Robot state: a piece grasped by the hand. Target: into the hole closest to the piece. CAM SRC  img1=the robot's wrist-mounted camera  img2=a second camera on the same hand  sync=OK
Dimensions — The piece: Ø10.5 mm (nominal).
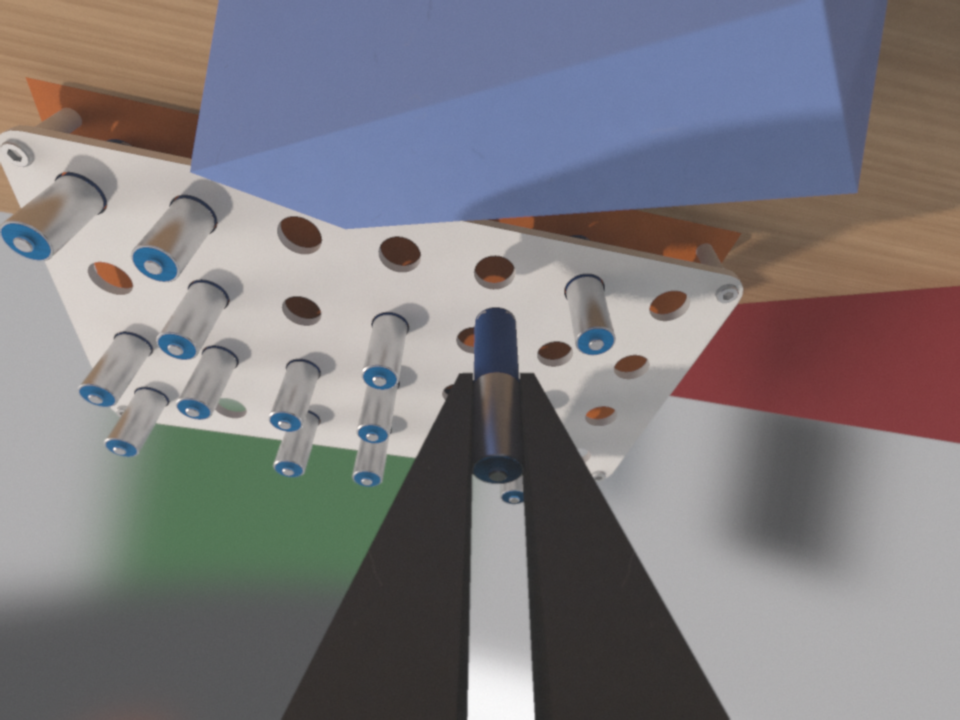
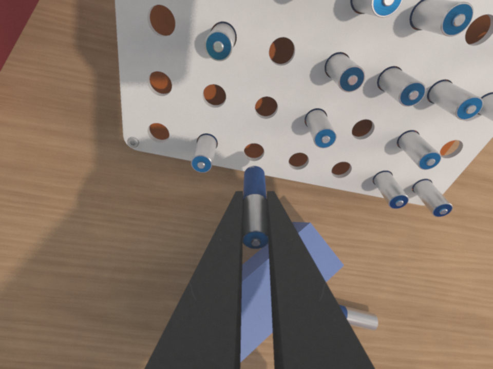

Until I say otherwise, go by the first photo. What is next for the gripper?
It's lined up and straight, so push it straight in.

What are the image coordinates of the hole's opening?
(494,272)

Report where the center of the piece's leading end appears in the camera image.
(495,321)

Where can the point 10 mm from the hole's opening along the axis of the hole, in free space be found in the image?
(494,294)

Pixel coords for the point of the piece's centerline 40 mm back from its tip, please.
(497,453)

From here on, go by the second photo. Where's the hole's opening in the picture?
(253,152)

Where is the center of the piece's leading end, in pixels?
(254,174)

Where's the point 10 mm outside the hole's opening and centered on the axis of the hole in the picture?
(254,161)

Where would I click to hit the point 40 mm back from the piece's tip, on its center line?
(255,232)

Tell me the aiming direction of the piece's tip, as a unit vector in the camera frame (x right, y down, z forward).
[0.01, -0.60, 0.80]

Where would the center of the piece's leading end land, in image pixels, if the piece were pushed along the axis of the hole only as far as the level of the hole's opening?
(253,152)

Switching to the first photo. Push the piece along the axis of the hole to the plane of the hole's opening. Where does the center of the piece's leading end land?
(494,272)

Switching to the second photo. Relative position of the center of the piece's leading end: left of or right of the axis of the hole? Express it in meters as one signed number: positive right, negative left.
0.000
